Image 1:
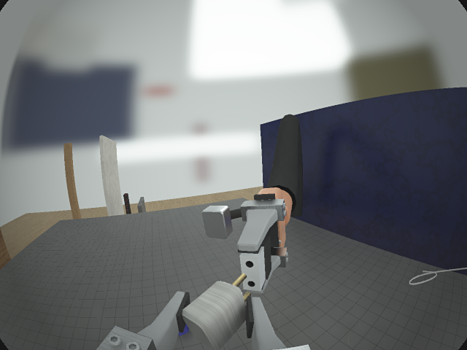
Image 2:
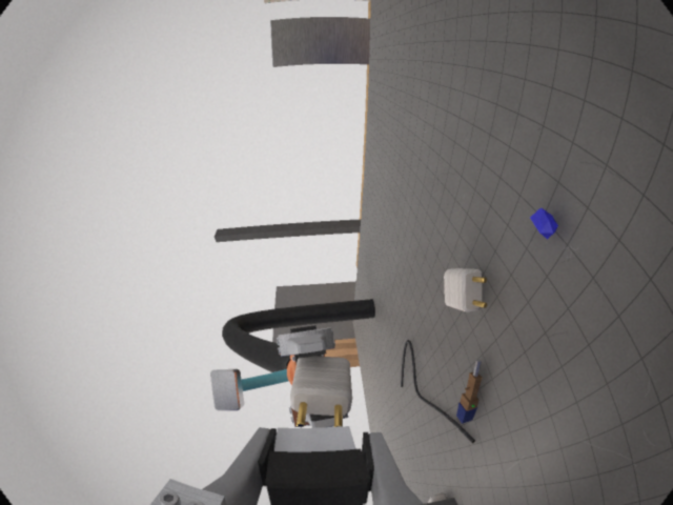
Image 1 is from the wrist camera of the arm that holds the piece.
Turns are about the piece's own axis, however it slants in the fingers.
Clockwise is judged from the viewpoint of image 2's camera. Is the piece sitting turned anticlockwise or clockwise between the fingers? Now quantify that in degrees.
17° clockwise
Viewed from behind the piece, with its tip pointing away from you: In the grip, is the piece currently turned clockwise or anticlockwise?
anticlockwise
